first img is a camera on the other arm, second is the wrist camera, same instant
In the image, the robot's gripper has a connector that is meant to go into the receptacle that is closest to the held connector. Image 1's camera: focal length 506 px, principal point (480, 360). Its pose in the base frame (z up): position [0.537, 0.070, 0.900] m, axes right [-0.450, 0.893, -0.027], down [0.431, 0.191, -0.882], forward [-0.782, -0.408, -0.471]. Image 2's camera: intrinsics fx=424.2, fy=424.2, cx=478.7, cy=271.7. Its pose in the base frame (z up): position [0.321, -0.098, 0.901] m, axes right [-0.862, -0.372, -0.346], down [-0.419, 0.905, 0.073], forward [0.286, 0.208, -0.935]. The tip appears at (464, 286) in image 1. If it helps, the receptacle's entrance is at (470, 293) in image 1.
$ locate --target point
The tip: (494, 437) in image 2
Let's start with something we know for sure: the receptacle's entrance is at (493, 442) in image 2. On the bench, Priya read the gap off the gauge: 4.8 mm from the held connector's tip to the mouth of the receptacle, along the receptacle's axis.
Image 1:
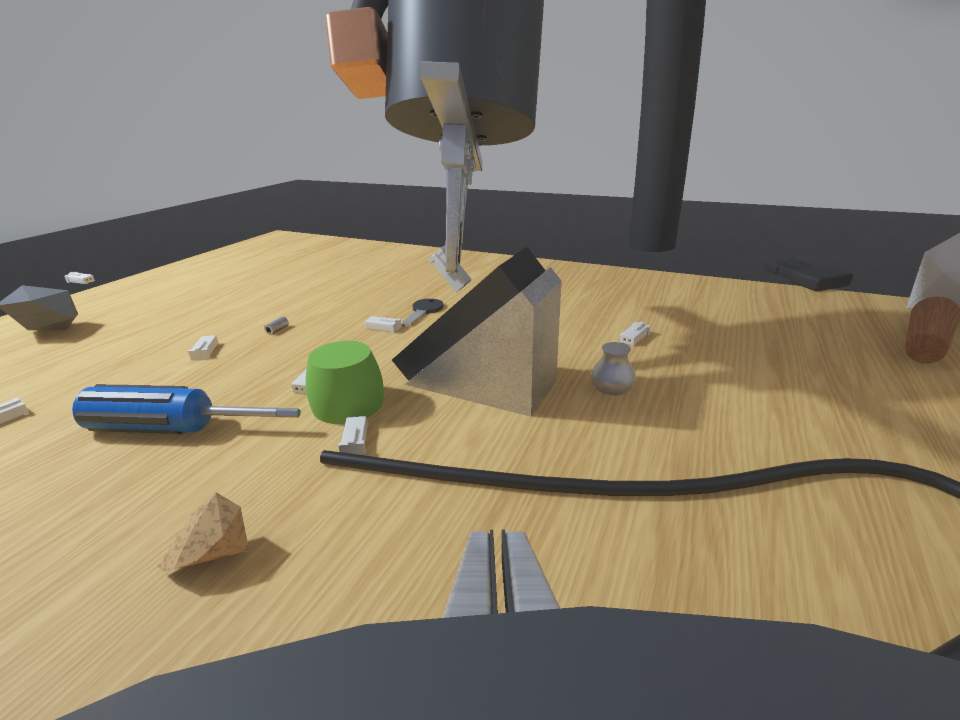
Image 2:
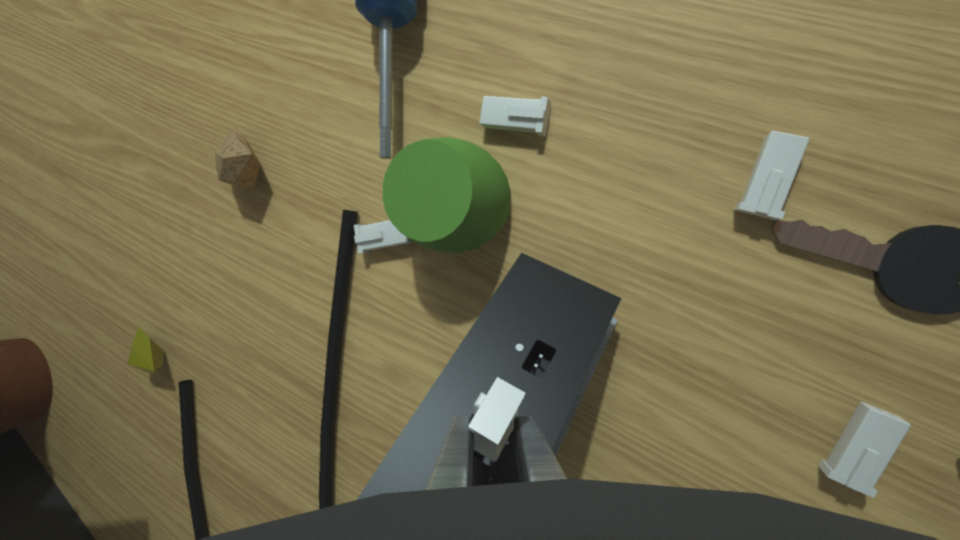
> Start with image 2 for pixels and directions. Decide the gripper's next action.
It's lined up and straight, so slide it straight in.

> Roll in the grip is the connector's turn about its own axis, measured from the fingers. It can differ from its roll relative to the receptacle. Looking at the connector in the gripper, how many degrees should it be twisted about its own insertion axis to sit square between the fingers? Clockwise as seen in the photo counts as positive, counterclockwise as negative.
-31°

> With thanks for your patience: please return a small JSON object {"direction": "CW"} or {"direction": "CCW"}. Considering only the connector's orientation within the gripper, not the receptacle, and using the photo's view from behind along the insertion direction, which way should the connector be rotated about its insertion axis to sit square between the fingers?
{"direction": "CCW"}
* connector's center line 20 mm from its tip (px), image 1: (438, 254)
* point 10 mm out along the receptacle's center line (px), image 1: (457, 277)
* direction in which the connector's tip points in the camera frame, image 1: [0.63, 0.78, 0.07]
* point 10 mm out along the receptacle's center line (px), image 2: (494, 432)
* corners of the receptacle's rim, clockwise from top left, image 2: (492, 418), (514, 431), (494, 469), (471, 454)
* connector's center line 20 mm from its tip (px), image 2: (497, 411)
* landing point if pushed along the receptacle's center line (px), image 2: (493, 442)
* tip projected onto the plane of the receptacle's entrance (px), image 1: (470, 293)

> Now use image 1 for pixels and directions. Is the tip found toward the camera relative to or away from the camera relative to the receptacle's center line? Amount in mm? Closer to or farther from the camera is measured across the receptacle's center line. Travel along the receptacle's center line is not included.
away, 0.1 mm
